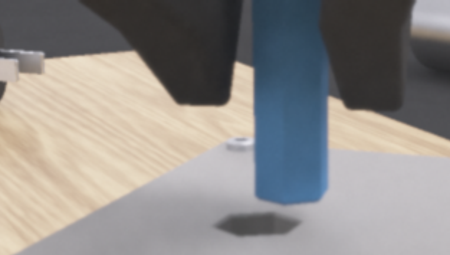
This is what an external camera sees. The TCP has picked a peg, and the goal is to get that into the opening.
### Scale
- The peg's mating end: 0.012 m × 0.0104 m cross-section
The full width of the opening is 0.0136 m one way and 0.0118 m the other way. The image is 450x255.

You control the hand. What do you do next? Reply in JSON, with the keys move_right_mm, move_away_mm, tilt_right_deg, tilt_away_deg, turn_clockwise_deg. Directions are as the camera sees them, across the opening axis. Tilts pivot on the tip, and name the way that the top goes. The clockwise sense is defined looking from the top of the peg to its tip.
{"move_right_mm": -5.4, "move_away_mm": -1.8, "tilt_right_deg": 0, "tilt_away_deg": 0, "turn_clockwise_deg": 10}
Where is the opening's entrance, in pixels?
(257, 223)
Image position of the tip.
(291, 196)
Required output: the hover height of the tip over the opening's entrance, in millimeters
3.8 mm
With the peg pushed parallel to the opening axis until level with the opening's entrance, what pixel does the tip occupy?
(291, 220)
